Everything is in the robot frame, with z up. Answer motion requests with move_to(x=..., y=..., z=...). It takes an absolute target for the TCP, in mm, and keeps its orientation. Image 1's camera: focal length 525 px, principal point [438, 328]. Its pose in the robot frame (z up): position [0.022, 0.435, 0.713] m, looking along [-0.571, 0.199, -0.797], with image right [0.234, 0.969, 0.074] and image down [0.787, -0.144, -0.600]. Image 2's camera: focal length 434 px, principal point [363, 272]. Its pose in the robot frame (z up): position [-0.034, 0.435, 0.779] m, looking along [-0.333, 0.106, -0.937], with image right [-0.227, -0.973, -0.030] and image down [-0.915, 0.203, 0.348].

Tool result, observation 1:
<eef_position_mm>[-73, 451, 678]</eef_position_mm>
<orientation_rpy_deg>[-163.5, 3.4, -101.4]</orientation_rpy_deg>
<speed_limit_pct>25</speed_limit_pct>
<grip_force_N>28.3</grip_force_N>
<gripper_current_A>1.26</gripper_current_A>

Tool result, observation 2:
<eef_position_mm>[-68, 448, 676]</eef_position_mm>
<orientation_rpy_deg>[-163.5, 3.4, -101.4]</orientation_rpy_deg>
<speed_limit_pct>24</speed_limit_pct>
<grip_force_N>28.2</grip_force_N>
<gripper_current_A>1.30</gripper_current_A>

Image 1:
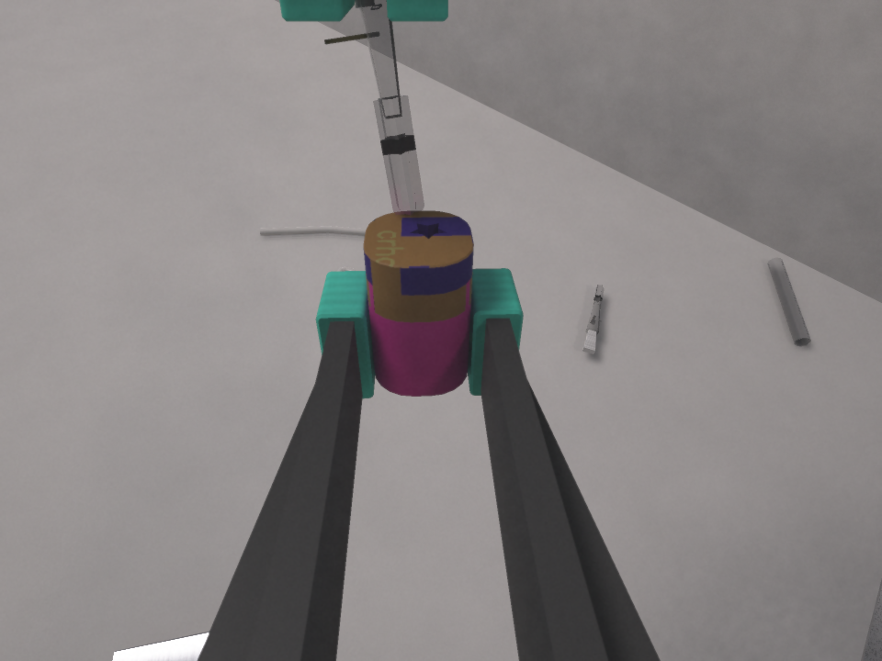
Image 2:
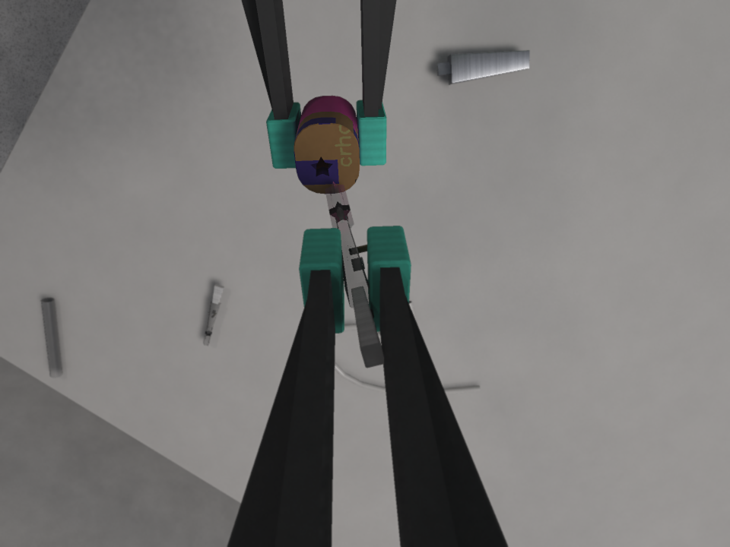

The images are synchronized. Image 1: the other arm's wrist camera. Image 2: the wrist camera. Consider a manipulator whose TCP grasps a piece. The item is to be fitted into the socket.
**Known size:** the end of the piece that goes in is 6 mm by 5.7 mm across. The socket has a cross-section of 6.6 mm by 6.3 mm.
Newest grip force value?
28.2 N
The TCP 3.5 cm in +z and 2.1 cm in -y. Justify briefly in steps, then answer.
Now at [-68, 448, 676]
Move by [0, -21, 35]
x: -68 + 0 = -68
y: 448 - 21 = 427
z: 676 + 35 = 711
=> move_to(x=-68, y=427, z=711)
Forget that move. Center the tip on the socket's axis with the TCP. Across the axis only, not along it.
move_to(x=-61, y=450, z=678)
